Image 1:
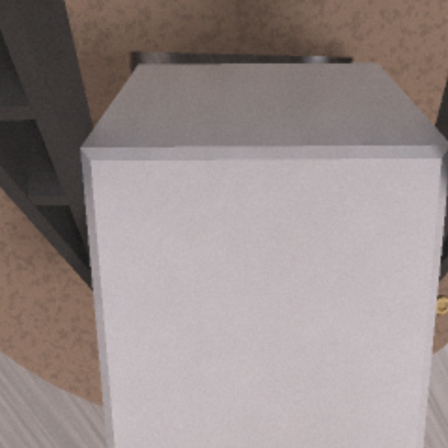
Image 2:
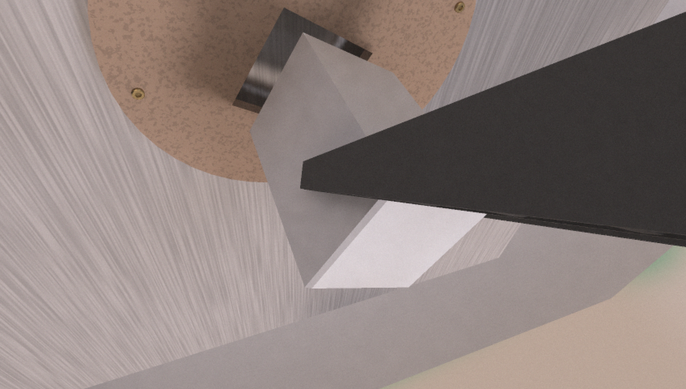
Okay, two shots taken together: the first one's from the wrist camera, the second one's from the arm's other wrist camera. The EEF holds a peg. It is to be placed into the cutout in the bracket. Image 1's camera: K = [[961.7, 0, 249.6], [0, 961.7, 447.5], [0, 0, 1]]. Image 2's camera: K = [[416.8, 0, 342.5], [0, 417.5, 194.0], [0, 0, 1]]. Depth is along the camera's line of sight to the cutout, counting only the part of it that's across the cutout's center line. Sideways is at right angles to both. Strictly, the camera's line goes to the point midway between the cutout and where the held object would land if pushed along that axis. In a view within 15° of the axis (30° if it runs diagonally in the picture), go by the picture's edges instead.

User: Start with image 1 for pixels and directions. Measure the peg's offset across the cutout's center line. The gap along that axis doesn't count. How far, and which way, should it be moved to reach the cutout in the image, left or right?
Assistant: 3.5 mm left
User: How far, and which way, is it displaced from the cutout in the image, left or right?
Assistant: 3.5 mm right
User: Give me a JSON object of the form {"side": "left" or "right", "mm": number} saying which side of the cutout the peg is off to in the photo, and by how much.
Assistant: {"side": "right", "mm": 3.5}
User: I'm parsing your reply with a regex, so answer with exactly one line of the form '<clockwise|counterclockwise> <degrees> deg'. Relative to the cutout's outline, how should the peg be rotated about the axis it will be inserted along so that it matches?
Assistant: clockwise 2 deg
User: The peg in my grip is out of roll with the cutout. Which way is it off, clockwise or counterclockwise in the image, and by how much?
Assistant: Counterclockwise, by 2°.
